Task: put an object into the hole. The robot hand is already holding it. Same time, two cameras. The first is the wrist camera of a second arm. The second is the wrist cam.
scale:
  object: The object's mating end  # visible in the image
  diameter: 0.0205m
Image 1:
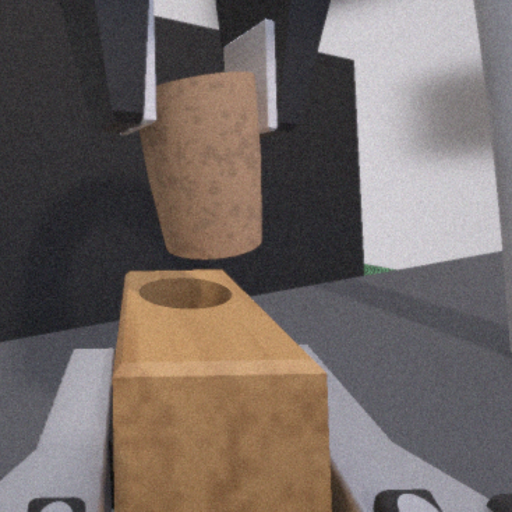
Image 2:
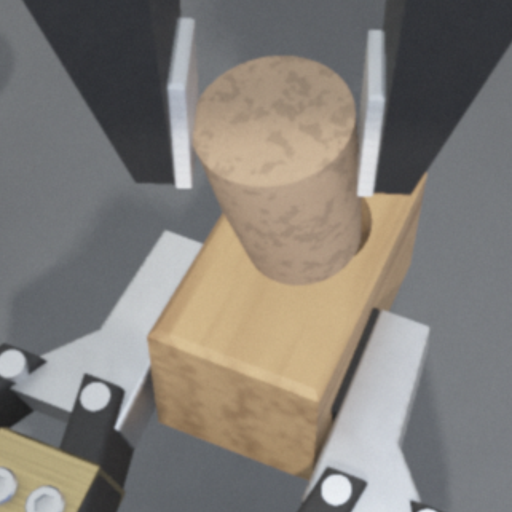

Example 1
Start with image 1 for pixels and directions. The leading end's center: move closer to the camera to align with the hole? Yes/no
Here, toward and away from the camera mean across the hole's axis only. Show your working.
Image 1: leading end at (212, 241), hole at (184, 291)
Image 2: leading end at (303, 234), hole at (310, 219)
Let g be the gap along the axis, d the offset away from image 1's camera, and s the offset to the right in image 1
s ≈ 5.9 mm
In image 1 it looks 9.0 mm out along the axis: 0.95 g + 0.31 d - 0.01 s = 9.0
In image 2 it looks -0.8 mm across the axis (right is positive): 0.51 d + 0.86 s = -0.8
Solving: g = 13.3 mm, d = -11.5 mm
So: No
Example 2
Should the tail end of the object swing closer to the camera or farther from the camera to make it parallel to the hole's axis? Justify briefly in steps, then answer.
If it were straight, the object would be seen about 80° from end-on
It's seen about 72° from end-on
Its tail end leans 80 - 72 = 8° closer to the camera, so its leading end points farther from the camera
So: Farther
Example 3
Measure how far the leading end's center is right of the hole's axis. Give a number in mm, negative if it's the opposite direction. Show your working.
Leading end at (212, 241), hole at (184, 291)
Gap along the axis ≈ 13.4 mm
Pushed straight in, it lands at (214, 312)
Its miss has a component of 28.9 px right
Scale that way ≈ 4.88 px/mm
Offset = 28.9 / 4.88 = 5.9 mm
So: 5.9
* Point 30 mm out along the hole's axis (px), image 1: (181, 160)
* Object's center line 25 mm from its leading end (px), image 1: (194, 109)
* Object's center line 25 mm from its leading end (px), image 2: (277, 135)
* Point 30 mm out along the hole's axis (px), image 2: (317, 98)
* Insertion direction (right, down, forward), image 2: [-0.13, 0.63, 0.76]
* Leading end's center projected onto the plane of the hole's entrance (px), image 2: (300, 283)
